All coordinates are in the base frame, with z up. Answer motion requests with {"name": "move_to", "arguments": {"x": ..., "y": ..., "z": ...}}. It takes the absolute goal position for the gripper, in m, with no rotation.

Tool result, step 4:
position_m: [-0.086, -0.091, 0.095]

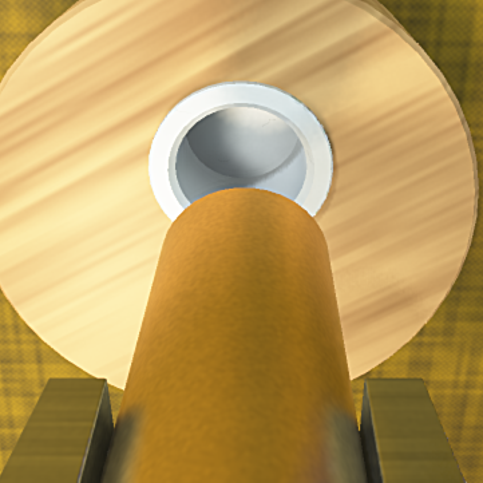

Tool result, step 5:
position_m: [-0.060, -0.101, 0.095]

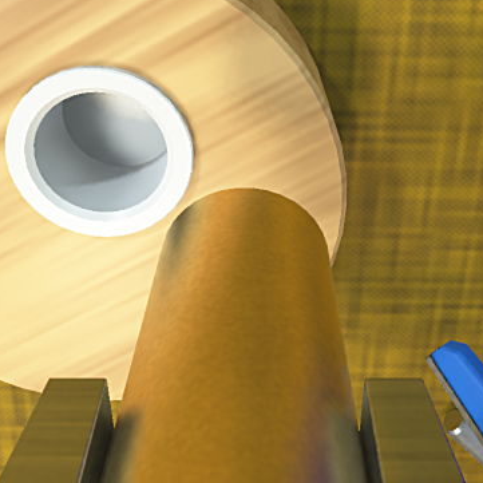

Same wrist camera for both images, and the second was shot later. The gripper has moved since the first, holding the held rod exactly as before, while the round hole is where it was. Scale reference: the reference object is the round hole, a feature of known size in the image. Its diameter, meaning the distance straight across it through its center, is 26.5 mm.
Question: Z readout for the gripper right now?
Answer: 0.095 m

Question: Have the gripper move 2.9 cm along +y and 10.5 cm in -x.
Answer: {"name": "move_to", "arguments": {"x": -0.165, "y": -0.072, "z": 0.095}}

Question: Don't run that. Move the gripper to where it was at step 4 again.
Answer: {"name": "move_to", "arguments": {"x": -0.086, "y": -0.091, "z": 0.095}}
